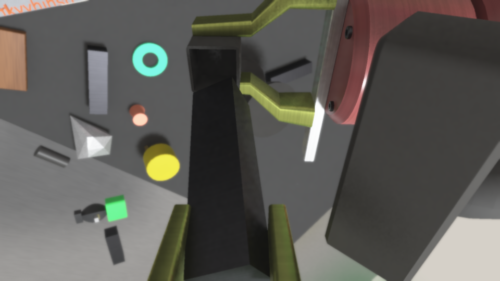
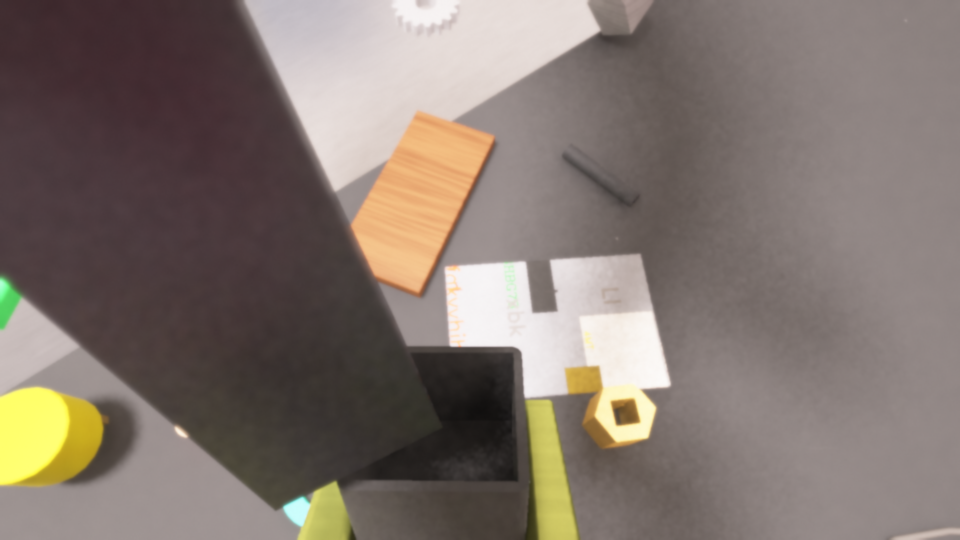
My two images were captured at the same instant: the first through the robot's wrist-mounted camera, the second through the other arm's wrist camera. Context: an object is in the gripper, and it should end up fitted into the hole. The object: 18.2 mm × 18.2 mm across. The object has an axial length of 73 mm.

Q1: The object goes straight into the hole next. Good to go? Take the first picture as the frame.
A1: No. Swing the object's rear end 8.4 deg to the left and 8.0 deg nearer to the camera, pivoting on its tip. Turn it 24.4 deg clockwise, as seen from its rear end. Move the object 6 mm to the left and 9 mm nearer to the camera. Then push it straight in.
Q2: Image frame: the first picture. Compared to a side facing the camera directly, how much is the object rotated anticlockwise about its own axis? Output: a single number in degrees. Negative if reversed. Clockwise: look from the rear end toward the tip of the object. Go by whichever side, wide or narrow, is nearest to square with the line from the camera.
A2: +25.1
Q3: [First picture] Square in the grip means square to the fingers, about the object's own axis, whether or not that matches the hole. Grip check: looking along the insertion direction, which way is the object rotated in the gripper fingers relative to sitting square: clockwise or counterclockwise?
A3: Counterclockwise
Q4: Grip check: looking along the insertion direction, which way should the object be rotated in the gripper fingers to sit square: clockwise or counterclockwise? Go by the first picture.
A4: Clockwise
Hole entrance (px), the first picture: (214, 71)
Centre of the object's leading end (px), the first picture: (222, 99)
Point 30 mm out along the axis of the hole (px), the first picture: (204, 109)
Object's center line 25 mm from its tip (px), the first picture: (224, 143)
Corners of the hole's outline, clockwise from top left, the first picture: (188, 48), (236, 49), (236, 91), (194, 90)
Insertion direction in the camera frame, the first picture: [0.01, -0.64, 0.77]
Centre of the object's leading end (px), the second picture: (342, 400)
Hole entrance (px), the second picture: (438, 409)
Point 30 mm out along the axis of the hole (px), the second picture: (415, 204)
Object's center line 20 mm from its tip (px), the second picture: (257, 280)
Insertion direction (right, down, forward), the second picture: [0.03, 0.78, 0.63]
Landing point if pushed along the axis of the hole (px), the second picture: (351, 432)
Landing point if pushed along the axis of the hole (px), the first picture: (223, 92)
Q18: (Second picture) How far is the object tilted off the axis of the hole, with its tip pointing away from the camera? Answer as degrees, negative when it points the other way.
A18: +3.2
